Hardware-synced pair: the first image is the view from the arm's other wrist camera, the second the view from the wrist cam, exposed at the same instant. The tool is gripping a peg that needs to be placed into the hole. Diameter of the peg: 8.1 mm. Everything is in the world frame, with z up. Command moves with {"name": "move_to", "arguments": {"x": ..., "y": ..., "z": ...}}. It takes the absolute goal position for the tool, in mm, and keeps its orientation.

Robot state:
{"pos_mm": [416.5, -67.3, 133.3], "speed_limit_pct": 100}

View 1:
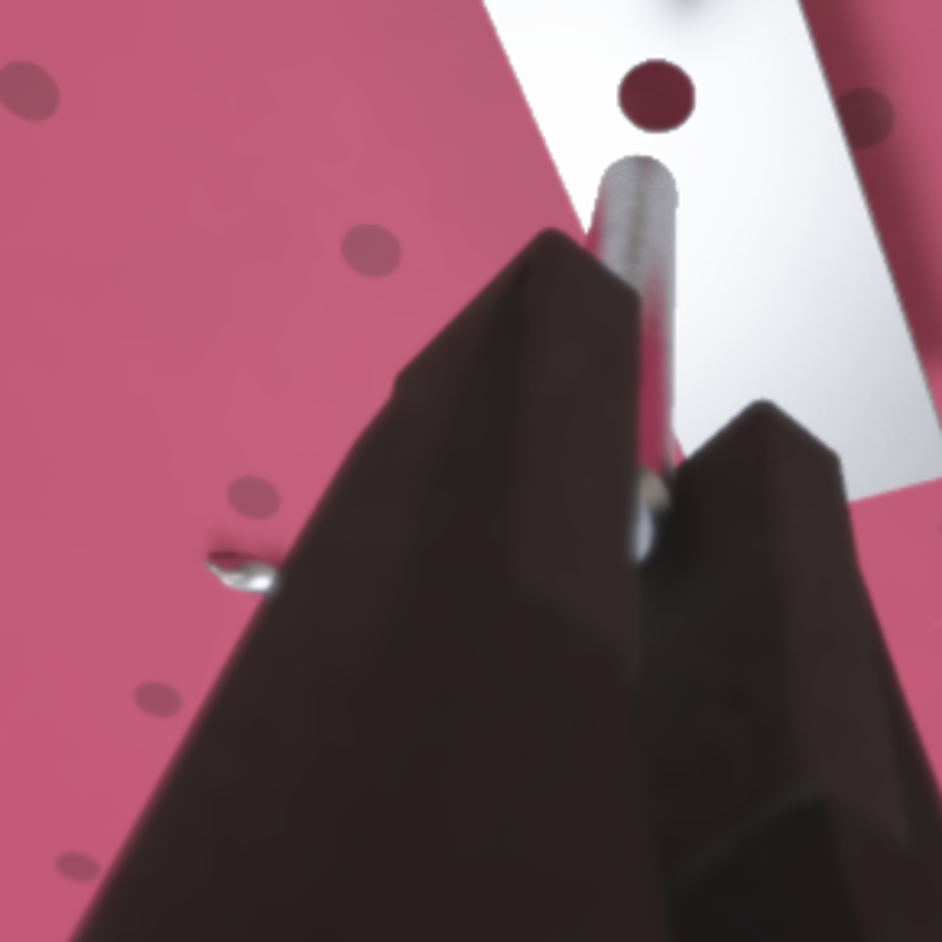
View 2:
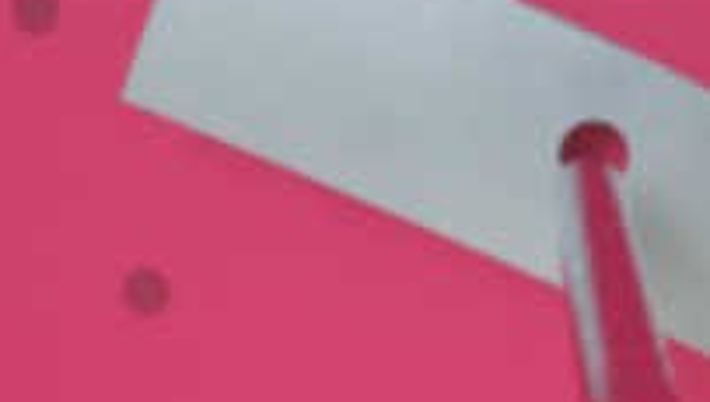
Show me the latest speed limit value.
100%
